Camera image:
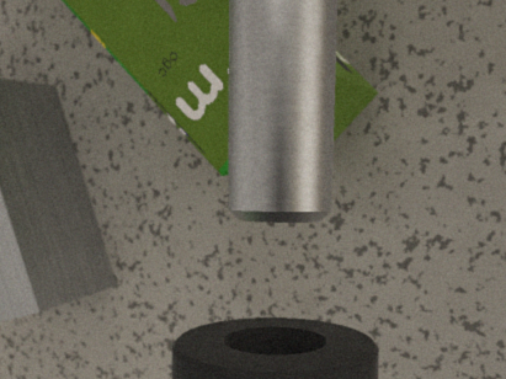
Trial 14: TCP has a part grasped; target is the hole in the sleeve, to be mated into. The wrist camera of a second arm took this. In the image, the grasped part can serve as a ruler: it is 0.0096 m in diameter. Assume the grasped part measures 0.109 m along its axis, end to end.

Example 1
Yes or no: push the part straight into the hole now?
No. Shift the part 0.8 mm away from the camera. Then push it straight in.
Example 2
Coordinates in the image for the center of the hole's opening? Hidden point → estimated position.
x=275, y=339
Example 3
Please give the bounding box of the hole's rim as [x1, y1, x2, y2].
[222, 326, 327, 354]
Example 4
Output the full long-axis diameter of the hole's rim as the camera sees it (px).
105 px
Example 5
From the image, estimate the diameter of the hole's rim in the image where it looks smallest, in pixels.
28 px
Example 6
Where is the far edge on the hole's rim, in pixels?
x=275, y=326
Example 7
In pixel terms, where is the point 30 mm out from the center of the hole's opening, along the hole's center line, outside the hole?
x=278, y=15
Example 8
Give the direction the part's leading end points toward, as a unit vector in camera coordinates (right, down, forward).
[-0.01, 0.99, 0.13]
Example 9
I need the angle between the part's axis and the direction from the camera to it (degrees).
87°
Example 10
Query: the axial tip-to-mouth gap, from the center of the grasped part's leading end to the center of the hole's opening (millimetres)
11.6 mm
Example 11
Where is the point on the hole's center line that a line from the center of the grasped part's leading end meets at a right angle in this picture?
x=276, y=220
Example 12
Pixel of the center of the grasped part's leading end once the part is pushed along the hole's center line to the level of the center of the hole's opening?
x=278, y=341
